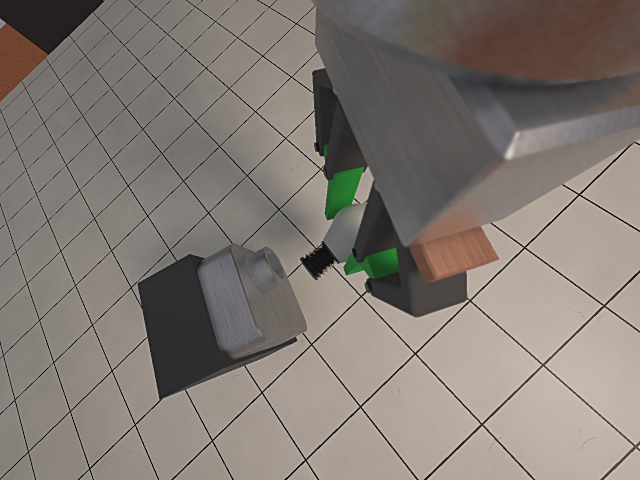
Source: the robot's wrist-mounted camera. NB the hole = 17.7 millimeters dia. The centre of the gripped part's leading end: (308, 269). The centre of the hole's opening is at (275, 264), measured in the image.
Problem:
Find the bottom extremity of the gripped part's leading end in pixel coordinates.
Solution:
(316, 280)

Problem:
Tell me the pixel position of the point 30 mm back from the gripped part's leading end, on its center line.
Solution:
(349, 238)

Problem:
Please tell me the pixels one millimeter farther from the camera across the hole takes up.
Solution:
0.5

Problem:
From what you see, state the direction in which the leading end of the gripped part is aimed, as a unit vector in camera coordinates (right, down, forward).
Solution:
[-0.80, 0.61, -0.01]

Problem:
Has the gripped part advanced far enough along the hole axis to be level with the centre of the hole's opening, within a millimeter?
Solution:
No

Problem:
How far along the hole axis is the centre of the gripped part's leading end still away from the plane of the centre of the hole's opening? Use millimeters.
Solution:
14 mm

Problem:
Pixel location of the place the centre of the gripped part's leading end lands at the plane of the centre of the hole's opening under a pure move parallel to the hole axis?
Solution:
(287, 280)

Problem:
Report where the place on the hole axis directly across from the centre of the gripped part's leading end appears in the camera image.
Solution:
(296, 253)

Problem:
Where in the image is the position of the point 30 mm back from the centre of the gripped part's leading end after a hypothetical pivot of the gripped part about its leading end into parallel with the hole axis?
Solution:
(354, 245)

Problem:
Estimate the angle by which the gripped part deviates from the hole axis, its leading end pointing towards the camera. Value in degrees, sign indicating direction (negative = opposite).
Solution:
6

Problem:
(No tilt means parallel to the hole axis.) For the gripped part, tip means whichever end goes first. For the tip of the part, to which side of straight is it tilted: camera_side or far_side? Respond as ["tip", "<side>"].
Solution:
["tip", "camera_side"]

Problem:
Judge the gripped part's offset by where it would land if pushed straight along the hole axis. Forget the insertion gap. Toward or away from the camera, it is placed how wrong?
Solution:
Too far away from the camera

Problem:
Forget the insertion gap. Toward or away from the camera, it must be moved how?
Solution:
Toward the camera

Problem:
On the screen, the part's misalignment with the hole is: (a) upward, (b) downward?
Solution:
(b) downward

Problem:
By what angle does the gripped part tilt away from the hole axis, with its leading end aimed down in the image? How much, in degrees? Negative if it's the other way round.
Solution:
9
